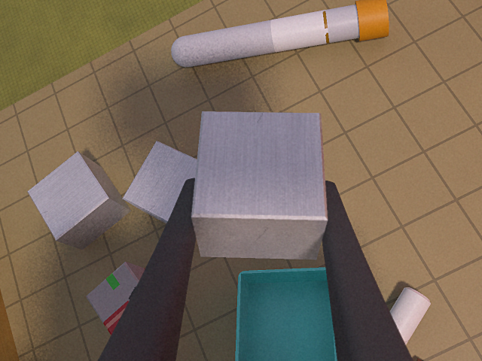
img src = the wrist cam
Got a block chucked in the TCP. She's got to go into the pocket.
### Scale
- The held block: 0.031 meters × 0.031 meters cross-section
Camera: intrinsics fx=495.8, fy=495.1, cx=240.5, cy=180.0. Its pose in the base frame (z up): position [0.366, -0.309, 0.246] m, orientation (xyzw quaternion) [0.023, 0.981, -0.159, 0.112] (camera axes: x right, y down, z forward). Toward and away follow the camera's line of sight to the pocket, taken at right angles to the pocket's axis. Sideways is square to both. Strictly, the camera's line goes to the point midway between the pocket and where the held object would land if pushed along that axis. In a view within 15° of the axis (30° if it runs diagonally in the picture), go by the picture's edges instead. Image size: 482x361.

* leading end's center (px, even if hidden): (259, 208)
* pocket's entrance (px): (285, 316)
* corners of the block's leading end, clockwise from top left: (210, 163), (309, 165), (313, 258), (203, 255)
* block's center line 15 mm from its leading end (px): (259, 181)
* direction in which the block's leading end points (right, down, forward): [0.02, 0.52, 0.85]
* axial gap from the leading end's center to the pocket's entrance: 71 mm
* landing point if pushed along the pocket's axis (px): (293, 281)
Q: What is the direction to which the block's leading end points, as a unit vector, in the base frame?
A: [0.20, 0.22, -0.95]
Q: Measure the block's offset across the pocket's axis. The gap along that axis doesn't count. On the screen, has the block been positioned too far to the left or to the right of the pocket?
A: It has been positioned too far to the right.
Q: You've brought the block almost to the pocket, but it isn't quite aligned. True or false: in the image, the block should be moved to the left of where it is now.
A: True
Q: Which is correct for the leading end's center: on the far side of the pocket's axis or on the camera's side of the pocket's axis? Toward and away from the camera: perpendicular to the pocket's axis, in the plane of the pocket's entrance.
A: far side
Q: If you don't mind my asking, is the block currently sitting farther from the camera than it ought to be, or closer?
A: farther
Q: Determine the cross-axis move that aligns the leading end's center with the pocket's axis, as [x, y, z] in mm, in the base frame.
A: [3.4, 14.1, 2.5]
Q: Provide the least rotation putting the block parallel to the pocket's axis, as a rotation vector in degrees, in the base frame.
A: [-3, 11, 2]
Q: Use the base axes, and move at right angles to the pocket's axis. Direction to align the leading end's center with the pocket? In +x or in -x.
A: +x
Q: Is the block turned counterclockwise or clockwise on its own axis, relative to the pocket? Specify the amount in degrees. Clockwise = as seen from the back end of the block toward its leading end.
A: 0°
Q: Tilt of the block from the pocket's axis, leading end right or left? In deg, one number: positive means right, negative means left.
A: -12
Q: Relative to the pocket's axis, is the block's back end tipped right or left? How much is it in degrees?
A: 12° right
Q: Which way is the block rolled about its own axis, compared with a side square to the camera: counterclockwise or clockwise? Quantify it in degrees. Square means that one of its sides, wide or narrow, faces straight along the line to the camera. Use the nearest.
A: 0°
